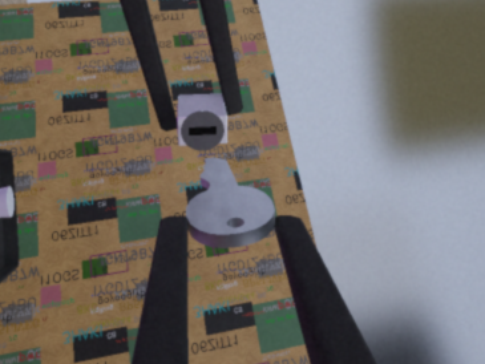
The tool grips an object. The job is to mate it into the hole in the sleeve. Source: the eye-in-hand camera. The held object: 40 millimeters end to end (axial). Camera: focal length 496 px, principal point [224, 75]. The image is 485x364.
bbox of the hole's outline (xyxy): [188, 126, 216, 135]

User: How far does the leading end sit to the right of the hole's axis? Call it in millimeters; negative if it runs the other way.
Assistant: 1.4

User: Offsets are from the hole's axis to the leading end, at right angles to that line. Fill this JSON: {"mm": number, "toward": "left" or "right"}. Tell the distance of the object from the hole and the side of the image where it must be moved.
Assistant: {"mm": 1.4, "toward": "left"}
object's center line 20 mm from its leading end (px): [222, 195]
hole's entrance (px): [202, 130]

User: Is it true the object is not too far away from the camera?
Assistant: Yes

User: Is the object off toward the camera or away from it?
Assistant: toward
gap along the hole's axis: 24.7 mm
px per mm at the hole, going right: 2.9

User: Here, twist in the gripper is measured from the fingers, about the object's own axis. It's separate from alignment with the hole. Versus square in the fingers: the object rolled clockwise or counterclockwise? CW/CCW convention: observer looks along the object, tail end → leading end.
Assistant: counterclockwise
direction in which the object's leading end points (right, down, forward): [-0.20, -0.27, 0.94]
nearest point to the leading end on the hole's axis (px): [205, 164]

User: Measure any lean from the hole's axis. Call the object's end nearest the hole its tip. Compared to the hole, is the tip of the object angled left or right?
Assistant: Left.

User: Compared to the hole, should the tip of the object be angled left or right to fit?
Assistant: Right.
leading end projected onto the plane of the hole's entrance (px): [206, 128]
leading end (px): [209, 161]
